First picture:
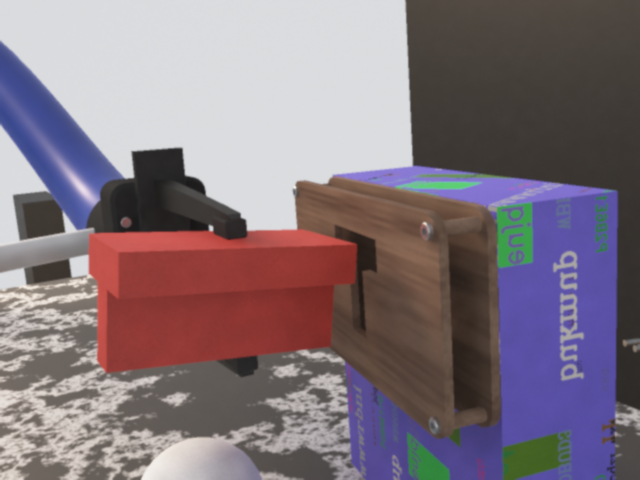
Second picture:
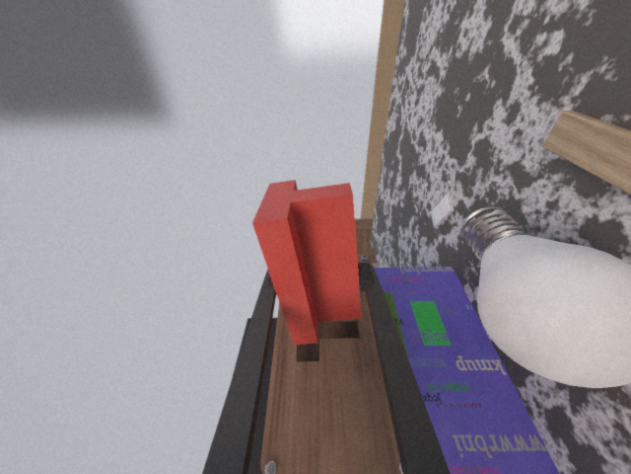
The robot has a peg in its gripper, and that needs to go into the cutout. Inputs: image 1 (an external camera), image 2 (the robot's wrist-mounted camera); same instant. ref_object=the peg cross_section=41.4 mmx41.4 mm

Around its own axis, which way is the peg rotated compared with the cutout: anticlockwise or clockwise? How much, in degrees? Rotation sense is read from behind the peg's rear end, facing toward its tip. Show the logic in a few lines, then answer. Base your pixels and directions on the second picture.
Across its tip, its midline runs from [296, 315] to [360, 309]
Matched to the cutout, that would run from [296, 315] to [360, 309]
So it's rolled about 0°
Answer: 0°
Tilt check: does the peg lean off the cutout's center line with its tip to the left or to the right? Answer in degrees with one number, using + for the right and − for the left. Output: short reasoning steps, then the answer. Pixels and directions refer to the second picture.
Tip at [327, 312]
50 mm back along its center line: [316, 252]
If it were straight, that would be at [329, 263]
The difference has a component of 13.9 px to the left
At about 1.92 px/mm, that's 13.9 / 1.92 = 7.2 mm
Its rear end leans asin(7.2 / 50) = 8° that way, so its tip points to the right
Answer: 8
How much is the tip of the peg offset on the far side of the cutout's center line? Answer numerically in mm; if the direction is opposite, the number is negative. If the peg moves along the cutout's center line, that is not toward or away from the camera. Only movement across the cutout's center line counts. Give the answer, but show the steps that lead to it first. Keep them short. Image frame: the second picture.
The second picture: tip at [327, 312], cutout at [328, 328]
The first picture: tip at [324, 289], cutout at [356, 283]
Let g be the gap along the axis, d the offset away from the second picture's camera, and s the offset to the right in the second picture
s ≈ -0.8 mm
In the second picture it looks 9.6 mm out along the axis: 0.43 g + 0.9 d = 9.6
In the first picture it looks 12.4 mm out along the axis: 0.93 g - 0.34 d + 0.12 s = 12.4
Solving: g = 14.8 mm, d = 3.6 mm
Answer: 3.6
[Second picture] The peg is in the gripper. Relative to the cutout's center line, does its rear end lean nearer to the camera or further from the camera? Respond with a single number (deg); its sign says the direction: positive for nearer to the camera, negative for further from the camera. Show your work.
If it were straight, the peg would be seen about 29° from end-on
It's seen about 39° from end-on
Its rear end leans 39 - 29 = 10° further from the camera, so its tip points nearer to the camera
Answer: -10
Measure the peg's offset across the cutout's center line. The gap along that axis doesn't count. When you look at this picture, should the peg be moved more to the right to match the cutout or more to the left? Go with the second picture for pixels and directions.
right
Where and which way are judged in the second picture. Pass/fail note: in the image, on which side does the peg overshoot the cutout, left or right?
Left
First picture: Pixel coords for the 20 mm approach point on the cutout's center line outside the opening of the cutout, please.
[308, 291]
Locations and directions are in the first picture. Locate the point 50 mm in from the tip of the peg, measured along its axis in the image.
[200, 298]
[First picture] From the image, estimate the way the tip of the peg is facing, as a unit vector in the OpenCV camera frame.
[0.87, -0.02, 0.50]
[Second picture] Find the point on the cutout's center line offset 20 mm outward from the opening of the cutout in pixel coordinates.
[329, 314]
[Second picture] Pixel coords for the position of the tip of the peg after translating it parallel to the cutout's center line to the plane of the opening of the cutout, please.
[327, 323]
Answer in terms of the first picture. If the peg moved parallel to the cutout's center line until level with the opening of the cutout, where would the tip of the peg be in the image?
[360, 284]
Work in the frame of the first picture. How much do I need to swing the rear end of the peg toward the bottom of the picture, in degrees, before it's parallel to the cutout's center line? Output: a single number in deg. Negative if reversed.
5
